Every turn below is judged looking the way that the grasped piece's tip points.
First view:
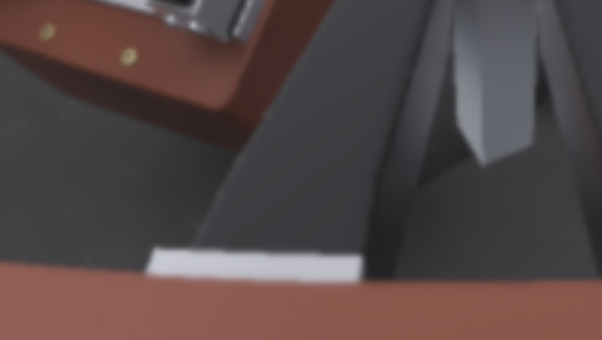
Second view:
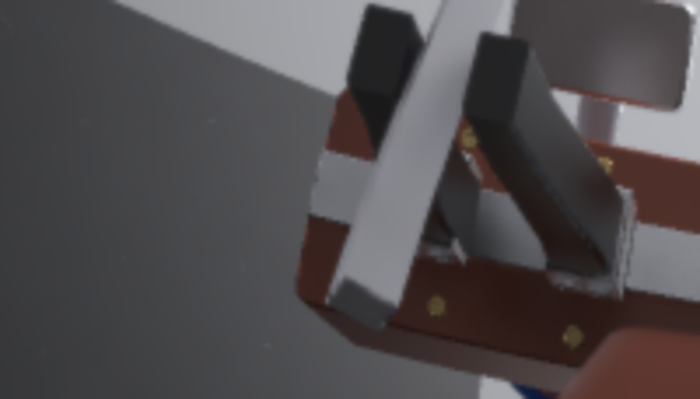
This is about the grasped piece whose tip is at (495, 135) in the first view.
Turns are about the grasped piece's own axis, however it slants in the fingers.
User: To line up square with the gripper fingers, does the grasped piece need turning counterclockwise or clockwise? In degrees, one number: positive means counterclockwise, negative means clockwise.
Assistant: -27

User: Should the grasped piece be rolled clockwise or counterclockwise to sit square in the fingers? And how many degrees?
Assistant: Clockwise, 27°
